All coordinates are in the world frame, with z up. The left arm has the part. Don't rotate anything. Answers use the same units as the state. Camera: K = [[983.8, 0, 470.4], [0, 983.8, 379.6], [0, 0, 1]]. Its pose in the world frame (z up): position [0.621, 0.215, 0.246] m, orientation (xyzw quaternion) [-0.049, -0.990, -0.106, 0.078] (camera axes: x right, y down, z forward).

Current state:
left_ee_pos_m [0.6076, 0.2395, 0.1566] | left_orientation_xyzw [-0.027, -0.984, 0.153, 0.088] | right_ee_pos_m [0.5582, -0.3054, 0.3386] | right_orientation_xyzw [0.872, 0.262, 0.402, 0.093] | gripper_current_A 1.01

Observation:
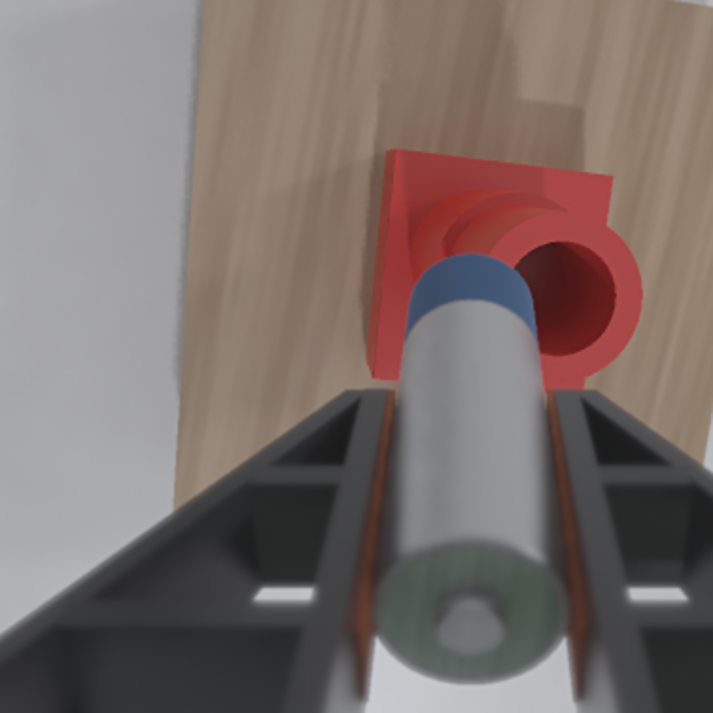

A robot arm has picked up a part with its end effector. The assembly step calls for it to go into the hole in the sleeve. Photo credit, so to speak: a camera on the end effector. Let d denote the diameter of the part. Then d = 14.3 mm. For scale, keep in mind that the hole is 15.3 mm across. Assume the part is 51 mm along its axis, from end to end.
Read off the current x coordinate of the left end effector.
0.6076
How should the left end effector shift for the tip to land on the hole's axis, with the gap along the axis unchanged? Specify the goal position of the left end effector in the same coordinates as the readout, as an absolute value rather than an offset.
[0.5933, 0.2416, 0.1566]
